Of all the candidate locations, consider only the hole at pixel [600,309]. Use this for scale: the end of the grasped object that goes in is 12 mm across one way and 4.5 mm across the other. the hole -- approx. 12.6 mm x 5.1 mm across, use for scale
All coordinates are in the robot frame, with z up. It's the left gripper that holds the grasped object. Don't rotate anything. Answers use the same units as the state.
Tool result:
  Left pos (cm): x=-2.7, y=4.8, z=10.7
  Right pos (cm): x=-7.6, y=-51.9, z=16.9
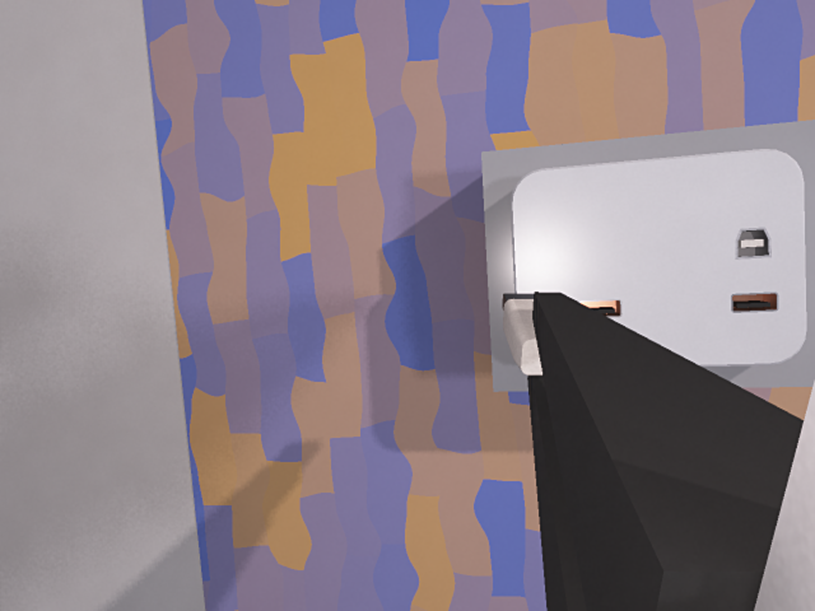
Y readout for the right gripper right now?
-51.9
